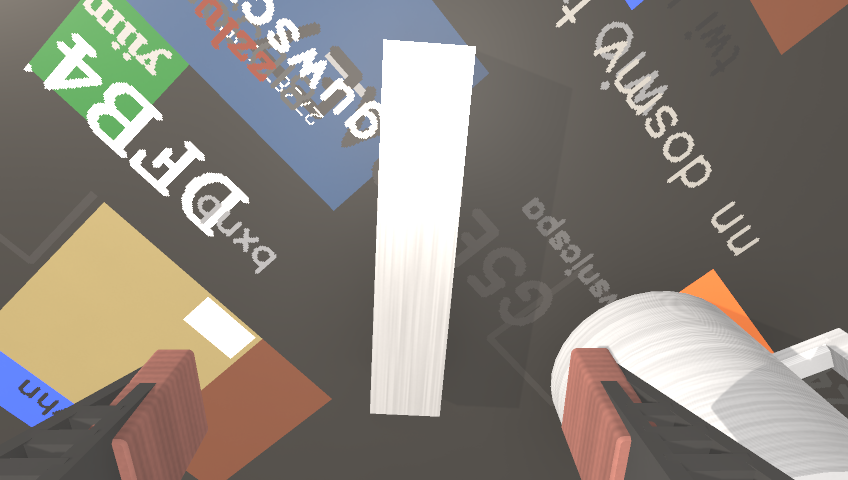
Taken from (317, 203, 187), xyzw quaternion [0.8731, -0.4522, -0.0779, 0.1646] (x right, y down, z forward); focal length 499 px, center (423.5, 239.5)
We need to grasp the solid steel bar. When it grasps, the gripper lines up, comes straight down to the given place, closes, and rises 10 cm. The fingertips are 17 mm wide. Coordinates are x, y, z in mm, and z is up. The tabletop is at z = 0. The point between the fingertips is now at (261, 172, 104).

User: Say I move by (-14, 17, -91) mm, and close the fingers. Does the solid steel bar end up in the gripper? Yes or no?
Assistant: No

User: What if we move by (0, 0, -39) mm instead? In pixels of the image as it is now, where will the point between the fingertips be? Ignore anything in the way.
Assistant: (393, 298)

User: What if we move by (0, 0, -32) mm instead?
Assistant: (392, 312)
